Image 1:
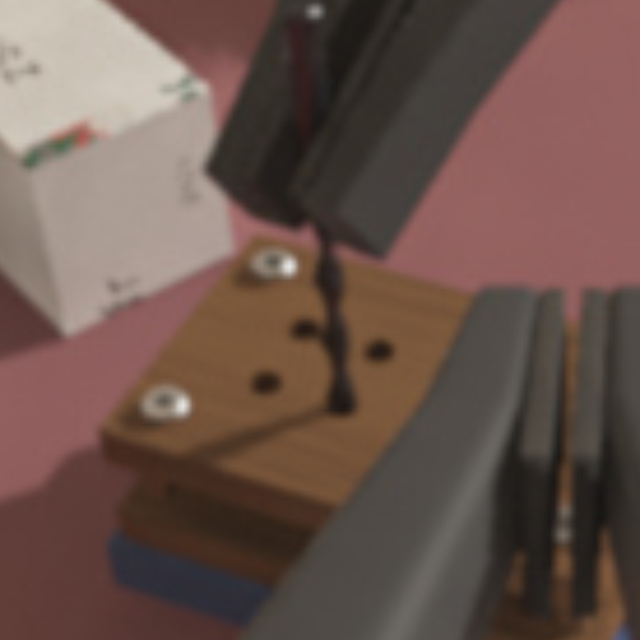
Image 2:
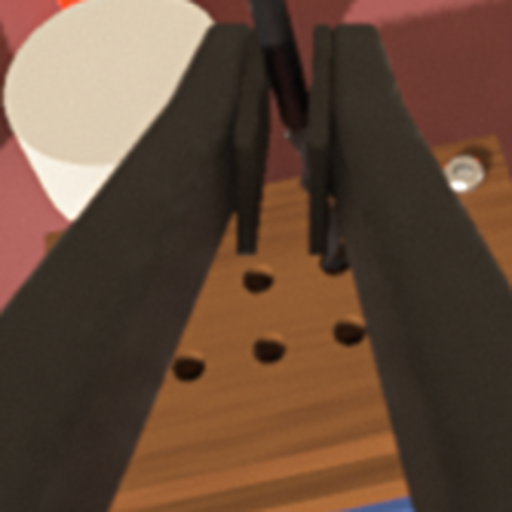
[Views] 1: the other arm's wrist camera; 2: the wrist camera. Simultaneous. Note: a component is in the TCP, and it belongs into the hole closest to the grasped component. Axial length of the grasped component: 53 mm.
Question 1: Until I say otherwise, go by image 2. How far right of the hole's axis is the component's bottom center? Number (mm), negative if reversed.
0.0

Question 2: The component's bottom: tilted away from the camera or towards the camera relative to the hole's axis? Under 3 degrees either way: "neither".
neither

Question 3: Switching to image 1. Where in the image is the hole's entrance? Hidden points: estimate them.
(340, 405)

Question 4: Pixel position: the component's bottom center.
(341, 404)

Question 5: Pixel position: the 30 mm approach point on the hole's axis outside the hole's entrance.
(319, 200)

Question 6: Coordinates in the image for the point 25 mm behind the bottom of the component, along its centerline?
(323, 236)

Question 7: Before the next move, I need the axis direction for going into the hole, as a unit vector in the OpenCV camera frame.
[-0.03, 0.72, 0.69]

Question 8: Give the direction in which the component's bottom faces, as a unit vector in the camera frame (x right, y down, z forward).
[-0.03, 0.72, 0.69]

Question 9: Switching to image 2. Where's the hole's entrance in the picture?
(335, 262)

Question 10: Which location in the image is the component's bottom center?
(335, 262)

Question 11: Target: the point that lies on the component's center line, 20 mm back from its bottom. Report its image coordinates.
(311, 169)

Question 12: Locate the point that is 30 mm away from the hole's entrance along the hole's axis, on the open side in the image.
(297, 115)

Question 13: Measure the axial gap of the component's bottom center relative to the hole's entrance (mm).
0.2

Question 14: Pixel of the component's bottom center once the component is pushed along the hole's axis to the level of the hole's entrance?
(335, 262)

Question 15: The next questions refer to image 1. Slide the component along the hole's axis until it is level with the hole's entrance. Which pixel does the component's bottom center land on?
(341, 405)

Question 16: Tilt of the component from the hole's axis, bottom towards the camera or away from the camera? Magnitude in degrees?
0 degrees
